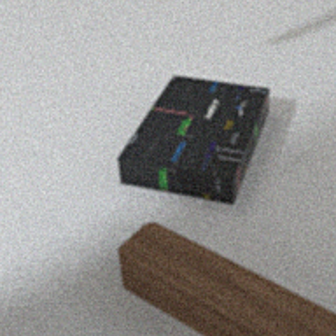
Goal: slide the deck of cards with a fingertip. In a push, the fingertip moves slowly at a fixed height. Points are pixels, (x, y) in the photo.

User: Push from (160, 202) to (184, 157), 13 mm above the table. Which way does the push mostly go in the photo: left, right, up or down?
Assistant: up

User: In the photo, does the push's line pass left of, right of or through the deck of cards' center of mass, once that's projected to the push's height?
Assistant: Through it

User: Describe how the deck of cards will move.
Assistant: It slides along with almost no turn.
